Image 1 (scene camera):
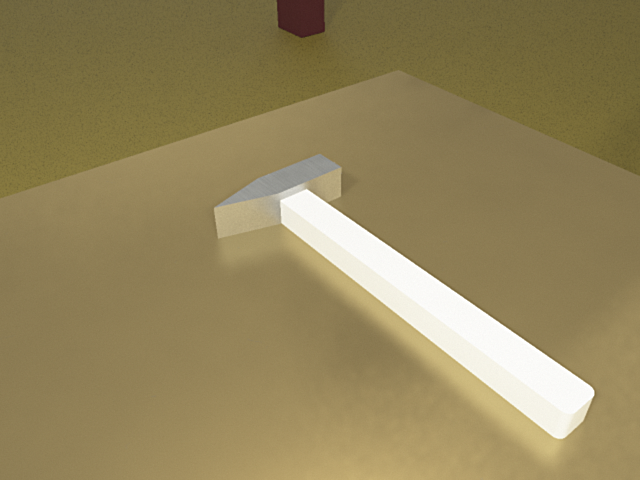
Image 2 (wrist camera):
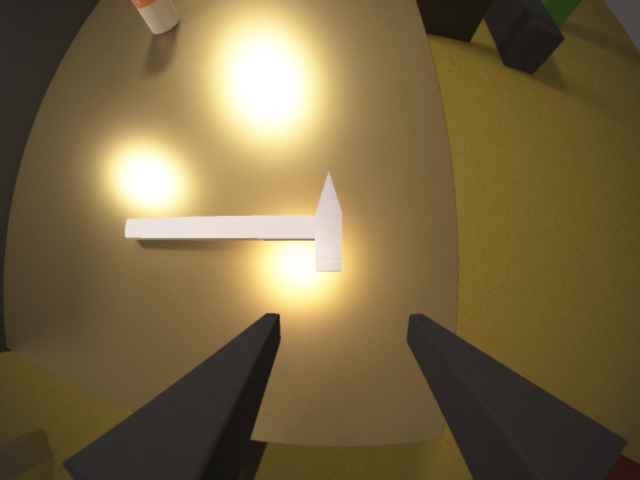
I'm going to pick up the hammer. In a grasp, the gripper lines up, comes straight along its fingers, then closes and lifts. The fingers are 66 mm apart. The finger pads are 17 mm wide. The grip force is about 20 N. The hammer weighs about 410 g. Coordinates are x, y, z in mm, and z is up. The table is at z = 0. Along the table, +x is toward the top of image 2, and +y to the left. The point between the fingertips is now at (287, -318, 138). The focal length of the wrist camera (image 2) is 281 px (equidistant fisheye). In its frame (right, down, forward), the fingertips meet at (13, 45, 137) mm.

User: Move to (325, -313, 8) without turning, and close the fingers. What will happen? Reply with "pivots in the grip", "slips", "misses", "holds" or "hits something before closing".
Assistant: holds

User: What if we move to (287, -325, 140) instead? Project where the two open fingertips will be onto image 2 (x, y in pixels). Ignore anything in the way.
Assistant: (292, 328) and (421, 327)

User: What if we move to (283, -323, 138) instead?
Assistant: (289, 335) and (415, 334)

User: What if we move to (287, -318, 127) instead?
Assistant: (283, 323) and (402, 324)

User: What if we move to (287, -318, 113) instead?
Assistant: (287, 319) and (396, 320)

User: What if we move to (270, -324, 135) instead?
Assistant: (292, 358) and (414, 356)

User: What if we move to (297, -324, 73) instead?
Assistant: (302, 298) and (391, 299)

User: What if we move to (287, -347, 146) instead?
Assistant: (337, 330) and (463, 325)

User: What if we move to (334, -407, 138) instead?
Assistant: (445, 236) and (534, 238)
